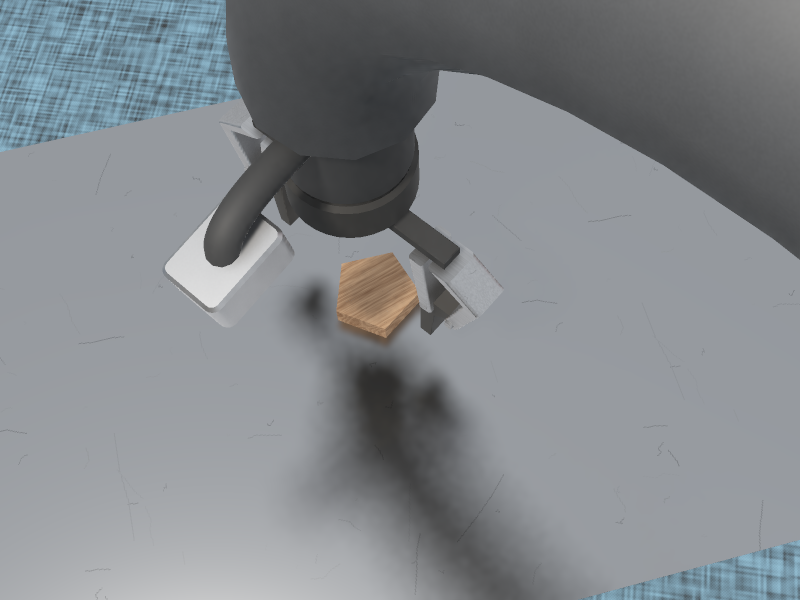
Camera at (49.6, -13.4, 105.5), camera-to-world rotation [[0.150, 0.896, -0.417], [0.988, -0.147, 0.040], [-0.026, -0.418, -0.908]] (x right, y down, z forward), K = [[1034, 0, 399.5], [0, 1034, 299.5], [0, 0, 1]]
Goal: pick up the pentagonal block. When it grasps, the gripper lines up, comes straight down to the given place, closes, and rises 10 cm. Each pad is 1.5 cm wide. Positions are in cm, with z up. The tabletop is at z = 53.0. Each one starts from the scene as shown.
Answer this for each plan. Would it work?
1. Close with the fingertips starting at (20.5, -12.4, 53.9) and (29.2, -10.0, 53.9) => Yes
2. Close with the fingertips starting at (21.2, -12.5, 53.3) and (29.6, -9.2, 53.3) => Yes
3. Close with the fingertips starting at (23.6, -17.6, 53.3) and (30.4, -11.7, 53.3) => No
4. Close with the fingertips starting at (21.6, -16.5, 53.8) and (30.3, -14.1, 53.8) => No
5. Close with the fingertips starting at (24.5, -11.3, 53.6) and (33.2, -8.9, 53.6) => No
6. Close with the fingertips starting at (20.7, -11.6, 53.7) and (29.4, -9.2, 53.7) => Yes
